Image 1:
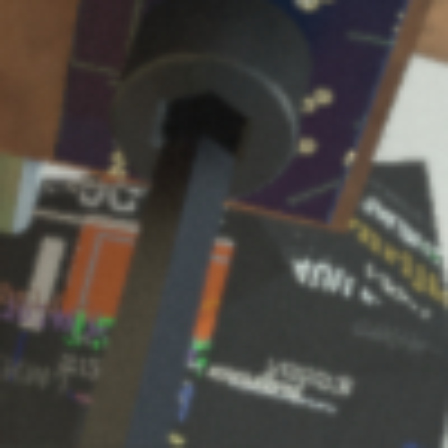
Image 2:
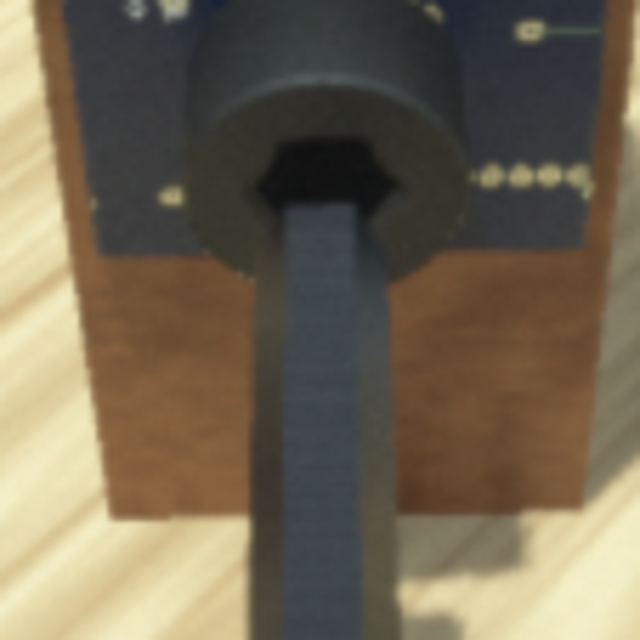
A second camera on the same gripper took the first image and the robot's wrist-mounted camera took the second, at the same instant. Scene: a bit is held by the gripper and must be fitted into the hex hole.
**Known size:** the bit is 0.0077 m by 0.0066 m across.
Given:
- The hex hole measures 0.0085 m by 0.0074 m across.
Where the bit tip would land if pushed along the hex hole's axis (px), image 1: (203, 130)
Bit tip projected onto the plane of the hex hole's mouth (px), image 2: (320, 193)
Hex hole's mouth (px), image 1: (201, 132)

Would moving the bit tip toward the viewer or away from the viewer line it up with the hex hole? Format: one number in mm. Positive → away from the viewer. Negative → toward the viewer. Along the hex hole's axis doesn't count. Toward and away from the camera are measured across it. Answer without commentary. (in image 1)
0
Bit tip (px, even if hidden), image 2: (321, 244)
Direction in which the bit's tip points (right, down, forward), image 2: [-0.01, -0.76, 0.65]
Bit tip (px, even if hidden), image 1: (195, 162)
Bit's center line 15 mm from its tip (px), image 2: (322, 433)
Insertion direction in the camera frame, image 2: [-0.01, -0.76, 0.65]
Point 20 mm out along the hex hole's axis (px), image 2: (326, 443)
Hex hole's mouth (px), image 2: (325, 195)
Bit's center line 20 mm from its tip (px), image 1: (155, 321)
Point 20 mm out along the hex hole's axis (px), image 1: (161, 285)

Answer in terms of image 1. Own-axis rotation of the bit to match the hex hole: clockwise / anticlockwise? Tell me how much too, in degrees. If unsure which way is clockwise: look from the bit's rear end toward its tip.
0°

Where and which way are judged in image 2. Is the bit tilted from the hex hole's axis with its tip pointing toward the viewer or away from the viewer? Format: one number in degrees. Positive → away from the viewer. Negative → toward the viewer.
0

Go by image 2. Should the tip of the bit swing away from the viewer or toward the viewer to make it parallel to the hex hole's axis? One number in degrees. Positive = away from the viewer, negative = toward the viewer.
0
